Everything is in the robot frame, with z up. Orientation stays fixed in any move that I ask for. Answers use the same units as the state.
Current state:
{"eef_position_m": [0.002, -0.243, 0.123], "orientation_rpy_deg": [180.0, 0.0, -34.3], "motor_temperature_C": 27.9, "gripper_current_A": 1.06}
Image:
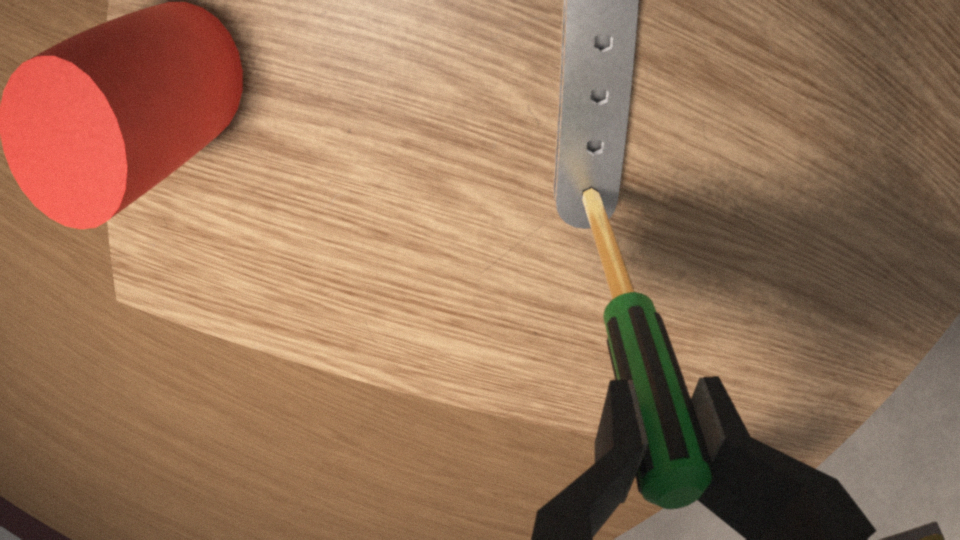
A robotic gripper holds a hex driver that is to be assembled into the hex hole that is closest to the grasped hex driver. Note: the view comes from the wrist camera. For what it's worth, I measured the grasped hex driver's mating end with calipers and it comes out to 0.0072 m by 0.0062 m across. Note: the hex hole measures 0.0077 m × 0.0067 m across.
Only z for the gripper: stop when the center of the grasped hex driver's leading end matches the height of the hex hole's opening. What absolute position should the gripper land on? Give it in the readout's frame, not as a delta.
[0.002, -0.243, 0.122]
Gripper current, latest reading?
1.06 A
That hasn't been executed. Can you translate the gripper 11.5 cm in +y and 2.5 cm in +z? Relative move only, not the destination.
[0.000, 0.115, 0.025]
